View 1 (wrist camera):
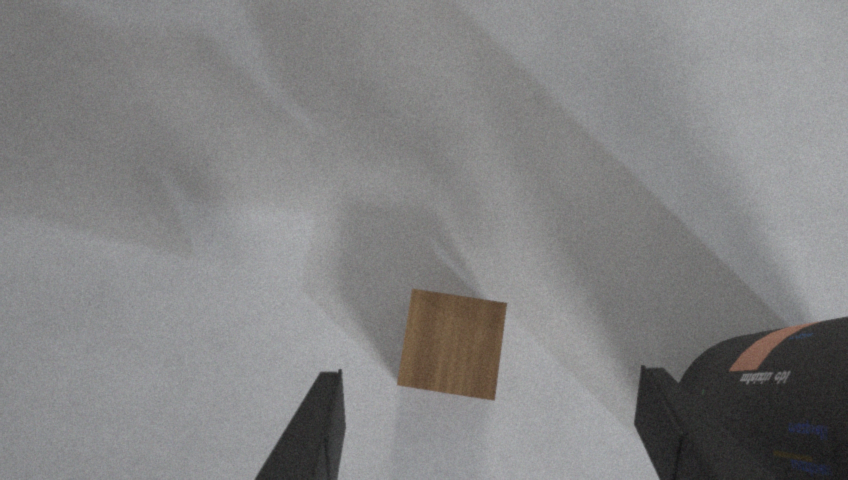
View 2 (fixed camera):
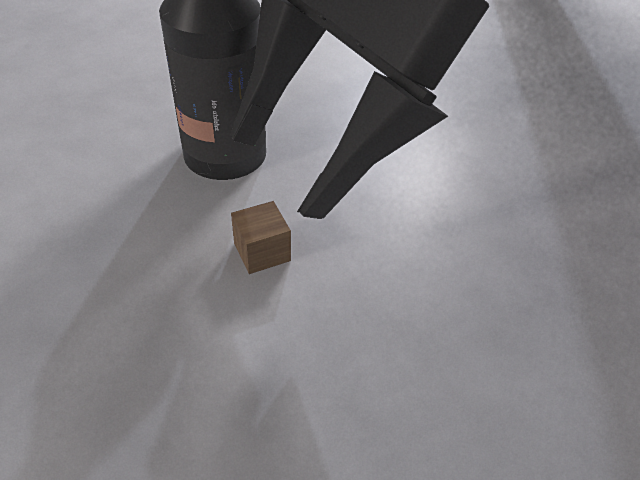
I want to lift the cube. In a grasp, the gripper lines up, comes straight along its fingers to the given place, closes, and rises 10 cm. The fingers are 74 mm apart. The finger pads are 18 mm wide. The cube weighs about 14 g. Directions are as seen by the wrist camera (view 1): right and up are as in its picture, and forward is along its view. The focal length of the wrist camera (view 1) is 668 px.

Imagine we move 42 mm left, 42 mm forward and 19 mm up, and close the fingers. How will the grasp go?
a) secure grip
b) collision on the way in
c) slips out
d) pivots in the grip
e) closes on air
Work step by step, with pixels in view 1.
Open fingertips: (226, 305) and (461, 302)
Their height above the table: 16 mm
Way in: a finger hits the cube at (465, 361).
Answer: b
